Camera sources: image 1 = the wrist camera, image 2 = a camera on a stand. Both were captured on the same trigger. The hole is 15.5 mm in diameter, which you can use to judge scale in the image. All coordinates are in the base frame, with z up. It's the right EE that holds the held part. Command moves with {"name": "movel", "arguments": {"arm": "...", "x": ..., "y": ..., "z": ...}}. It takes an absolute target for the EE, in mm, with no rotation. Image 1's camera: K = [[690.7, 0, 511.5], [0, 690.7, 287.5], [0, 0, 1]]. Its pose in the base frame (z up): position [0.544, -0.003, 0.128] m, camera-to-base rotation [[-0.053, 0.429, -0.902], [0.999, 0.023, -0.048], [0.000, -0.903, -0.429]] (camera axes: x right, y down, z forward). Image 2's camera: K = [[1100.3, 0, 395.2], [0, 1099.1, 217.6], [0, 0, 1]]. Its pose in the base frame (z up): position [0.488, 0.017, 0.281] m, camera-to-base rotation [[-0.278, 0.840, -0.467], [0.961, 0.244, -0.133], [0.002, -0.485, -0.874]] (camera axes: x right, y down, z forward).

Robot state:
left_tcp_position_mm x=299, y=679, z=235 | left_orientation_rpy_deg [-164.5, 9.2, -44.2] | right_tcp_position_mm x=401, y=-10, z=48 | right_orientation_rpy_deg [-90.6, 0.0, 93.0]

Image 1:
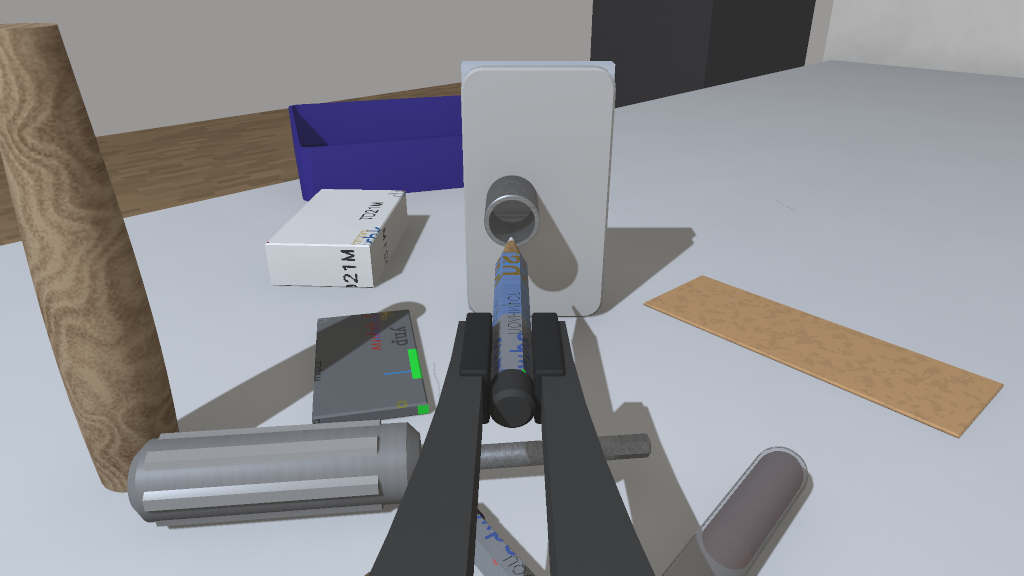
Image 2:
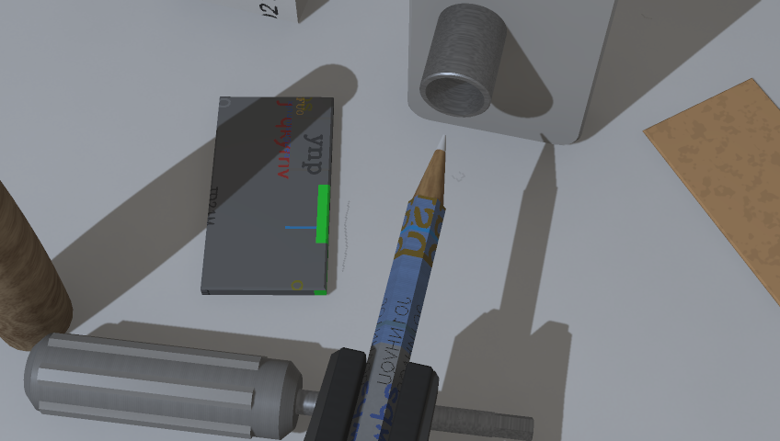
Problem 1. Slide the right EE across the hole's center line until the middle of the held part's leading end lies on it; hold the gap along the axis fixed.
{"name": "movel", "arguments": {"arm": "right", "x": 401, "y": -10, "z": 49}}
